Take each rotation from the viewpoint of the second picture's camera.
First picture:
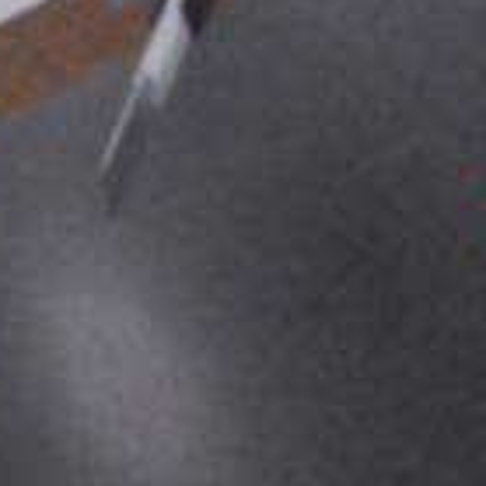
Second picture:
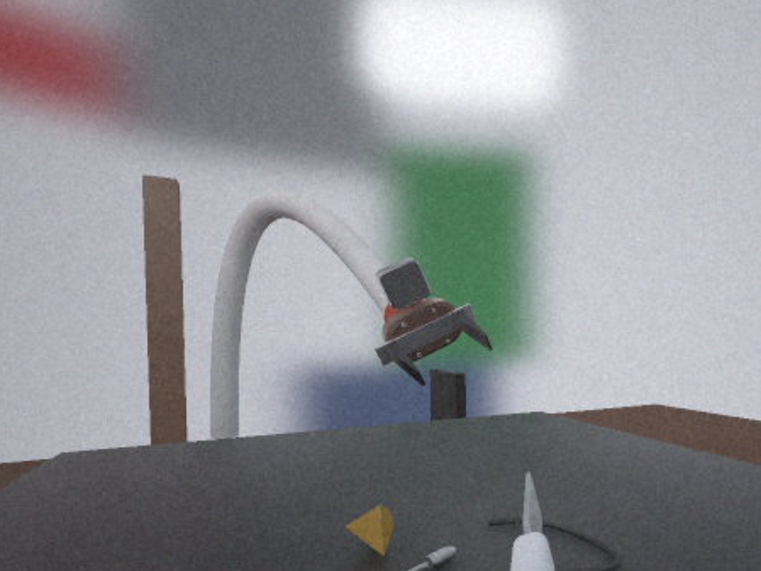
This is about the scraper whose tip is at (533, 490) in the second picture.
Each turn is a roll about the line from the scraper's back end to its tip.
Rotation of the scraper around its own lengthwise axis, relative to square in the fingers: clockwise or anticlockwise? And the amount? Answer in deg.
anticlockwise, 14°
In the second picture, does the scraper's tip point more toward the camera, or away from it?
away
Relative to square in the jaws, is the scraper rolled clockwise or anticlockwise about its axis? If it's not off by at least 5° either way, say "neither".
anticlockwise
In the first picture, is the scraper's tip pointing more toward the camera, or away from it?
toward
